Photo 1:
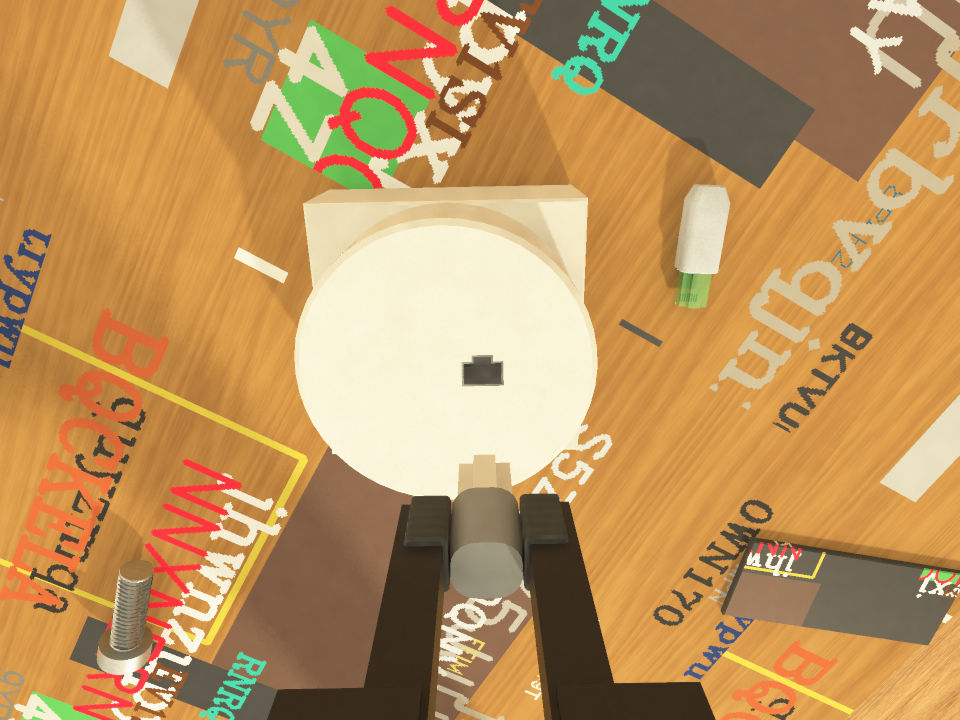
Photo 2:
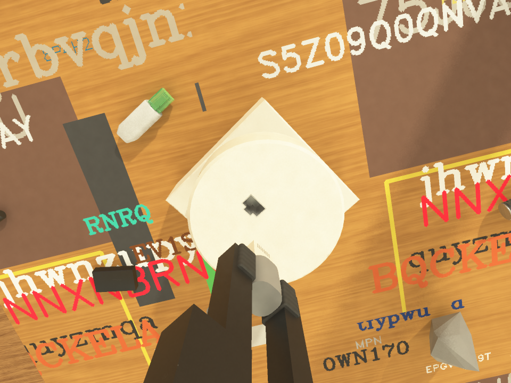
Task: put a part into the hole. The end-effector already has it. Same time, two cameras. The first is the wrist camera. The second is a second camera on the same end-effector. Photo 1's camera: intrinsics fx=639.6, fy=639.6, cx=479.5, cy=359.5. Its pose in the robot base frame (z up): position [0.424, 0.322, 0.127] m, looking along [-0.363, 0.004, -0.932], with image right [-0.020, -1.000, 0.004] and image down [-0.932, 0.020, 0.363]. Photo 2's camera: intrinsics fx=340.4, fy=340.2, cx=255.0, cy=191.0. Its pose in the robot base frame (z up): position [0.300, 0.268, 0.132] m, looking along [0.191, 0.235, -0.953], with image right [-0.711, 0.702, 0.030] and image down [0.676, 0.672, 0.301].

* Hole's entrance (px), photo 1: (482, 373)
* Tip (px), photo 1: (484, 474)
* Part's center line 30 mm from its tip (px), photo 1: (486, 559)
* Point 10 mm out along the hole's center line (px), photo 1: (482, 386)
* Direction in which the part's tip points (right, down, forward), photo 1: [0.00, -0.36, 0.93]
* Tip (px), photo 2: (257, 253)
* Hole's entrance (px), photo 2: (253, 205)
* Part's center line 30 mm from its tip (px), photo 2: (260, 293)
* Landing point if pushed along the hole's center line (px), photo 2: (254, 205)
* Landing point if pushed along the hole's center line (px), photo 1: (482, 374)
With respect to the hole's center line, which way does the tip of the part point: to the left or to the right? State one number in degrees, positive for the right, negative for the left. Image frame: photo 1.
0
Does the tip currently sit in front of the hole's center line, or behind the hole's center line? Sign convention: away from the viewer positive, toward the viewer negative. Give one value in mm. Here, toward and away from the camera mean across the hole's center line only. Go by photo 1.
0.2
